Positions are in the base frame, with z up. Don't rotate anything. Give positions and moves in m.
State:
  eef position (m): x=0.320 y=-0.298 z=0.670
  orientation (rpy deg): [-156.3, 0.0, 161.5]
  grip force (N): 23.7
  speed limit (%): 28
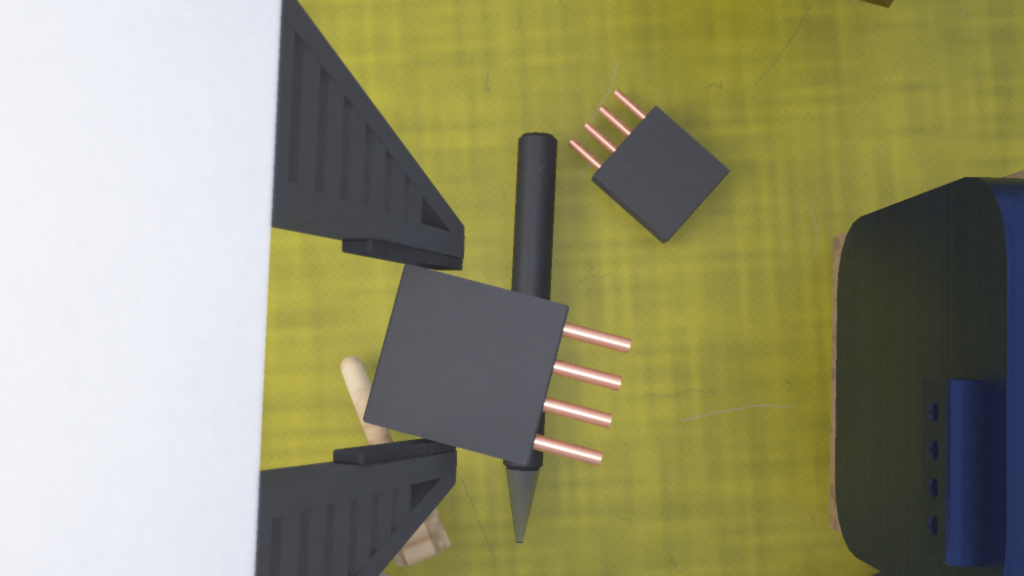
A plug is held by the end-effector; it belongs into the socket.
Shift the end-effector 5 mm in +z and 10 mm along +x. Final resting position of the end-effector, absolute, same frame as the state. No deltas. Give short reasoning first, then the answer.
Now at x=0.320 y=-0.298 z=0.670
Move by x=0.010 y=0.000 z=0.005
x: 0.320 + 0.010 = 0.330
y: -0.298 + 0.000 = -0.298
z: 0.670 + 0.005 = 0.675
Answer: x=0.330 y=-0.298 z=0.675
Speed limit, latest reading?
28%
